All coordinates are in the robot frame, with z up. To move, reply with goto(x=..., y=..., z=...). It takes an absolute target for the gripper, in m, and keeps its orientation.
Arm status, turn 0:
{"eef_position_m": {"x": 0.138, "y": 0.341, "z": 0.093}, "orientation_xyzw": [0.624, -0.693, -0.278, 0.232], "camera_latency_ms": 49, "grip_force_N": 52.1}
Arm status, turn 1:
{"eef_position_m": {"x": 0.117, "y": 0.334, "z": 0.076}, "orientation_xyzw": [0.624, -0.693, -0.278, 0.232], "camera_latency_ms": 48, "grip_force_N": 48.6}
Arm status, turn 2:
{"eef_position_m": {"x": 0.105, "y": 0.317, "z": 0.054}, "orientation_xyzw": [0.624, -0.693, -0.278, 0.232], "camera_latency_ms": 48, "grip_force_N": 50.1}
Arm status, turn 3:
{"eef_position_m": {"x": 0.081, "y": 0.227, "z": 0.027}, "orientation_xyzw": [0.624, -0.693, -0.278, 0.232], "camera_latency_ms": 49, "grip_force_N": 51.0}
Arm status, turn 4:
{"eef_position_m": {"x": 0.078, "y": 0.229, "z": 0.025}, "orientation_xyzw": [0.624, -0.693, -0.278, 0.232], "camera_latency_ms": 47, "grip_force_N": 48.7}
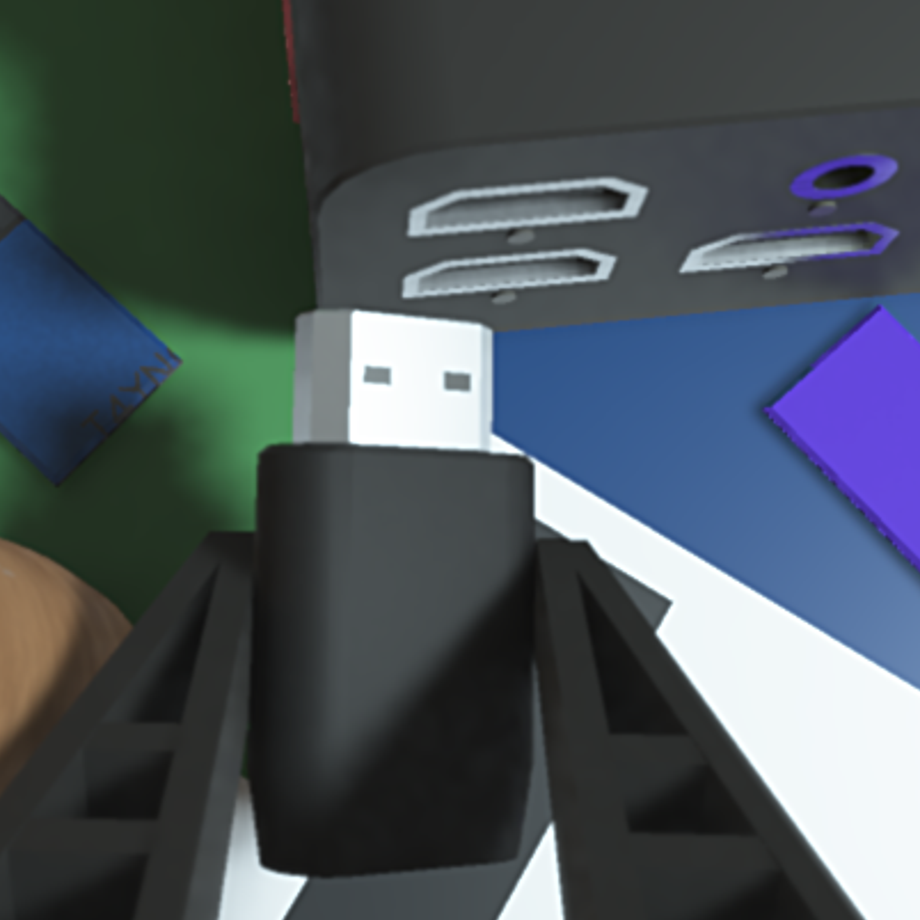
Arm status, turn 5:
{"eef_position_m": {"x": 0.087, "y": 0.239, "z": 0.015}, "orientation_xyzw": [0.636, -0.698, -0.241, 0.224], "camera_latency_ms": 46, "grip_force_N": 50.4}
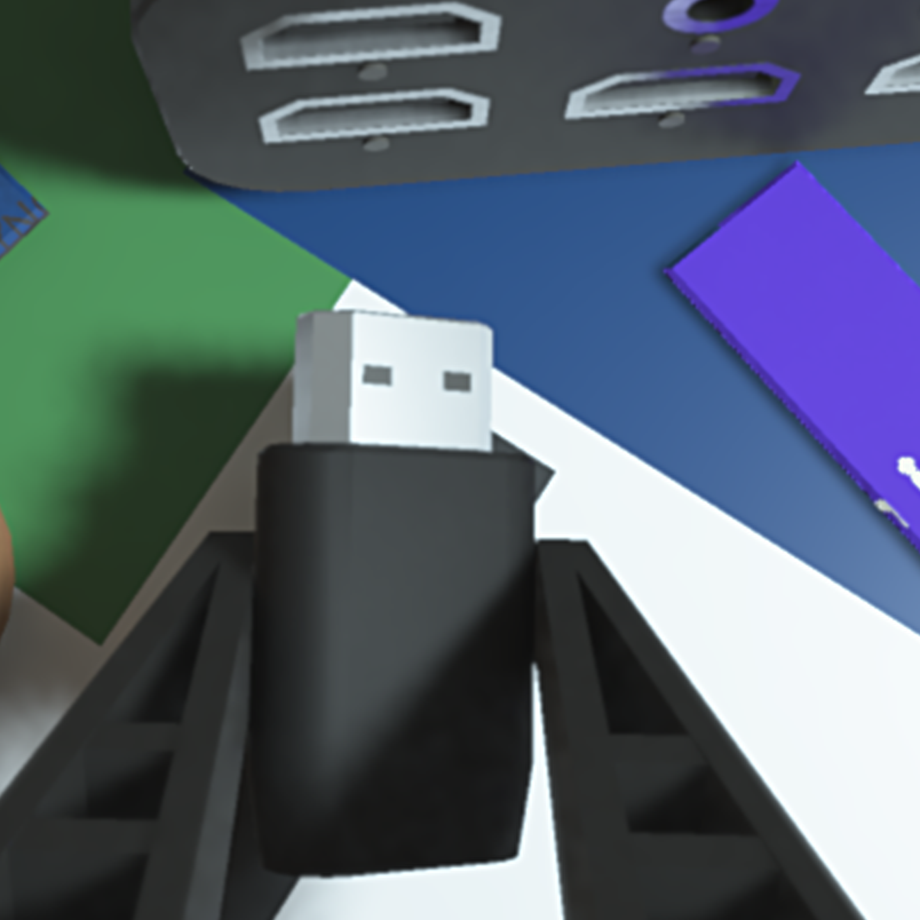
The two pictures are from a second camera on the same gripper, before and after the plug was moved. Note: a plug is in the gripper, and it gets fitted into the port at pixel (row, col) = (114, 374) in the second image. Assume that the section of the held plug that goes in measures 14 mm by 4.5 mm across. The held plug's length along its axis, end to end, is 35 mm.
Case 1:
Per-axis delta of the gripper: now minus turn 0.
{"x": -0.051, "y": -0.102, "z": -0.078}
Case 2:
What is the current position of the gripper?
{"x": 0.087, "y": 0.239, "z": 0.015}
